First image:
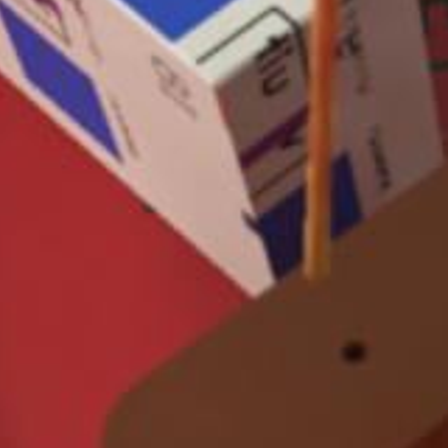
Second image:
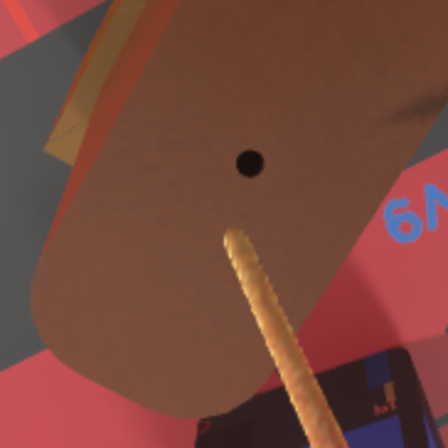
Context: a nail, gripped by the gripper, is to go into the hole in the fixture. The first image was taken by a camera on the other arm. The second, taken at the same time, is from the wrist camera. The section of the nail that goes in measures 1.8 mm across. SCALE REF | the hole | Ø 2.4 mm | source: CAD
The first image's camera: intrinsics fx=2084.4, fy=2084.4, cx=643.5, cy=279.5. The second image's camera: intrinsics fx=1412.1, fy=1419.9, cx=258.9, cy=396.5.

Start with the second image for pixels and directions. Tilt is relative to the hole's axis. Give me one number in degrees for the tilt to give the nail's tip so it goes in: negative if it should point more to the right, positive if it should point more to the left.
-11°

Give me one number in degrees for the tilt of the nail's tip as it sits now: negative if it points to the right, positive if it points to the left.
+11°

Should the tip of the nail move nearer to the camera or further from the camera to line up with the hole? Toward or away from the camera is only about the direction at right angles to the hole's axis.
nearer

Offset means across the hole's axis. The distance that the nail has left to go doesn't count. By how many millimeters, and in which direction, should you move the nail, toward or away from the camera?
1.1 mm toward the camera
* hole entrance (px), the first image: (354, 352)
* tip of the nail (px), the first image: (316, 286)
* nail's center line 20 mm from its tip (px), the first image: (320, 161)
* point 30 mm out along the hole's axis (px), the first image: (304, 154)
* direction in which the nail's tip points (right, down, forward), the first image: [-0.15, 0.50, 0.85]
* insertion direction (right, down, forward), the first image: [0.02, 0.56, 0.83]
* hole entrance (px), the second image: (250, 163)
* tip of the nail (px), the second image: (229, 227)
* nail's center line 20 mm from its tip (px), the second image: (282, 342)
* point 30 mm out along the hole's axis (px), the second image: (248, 315)
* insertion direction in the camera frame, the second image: [0.00, -0.46, 0.89]
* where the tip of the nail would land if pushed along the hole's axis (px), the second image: (232, 175)
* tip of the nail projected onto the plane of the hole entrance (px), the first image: (335, 357)

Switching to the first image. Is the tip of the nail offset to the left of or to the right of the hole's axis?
left

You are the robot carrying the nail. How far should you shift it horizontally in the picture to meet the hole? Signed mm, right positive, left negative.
+1.8 mm
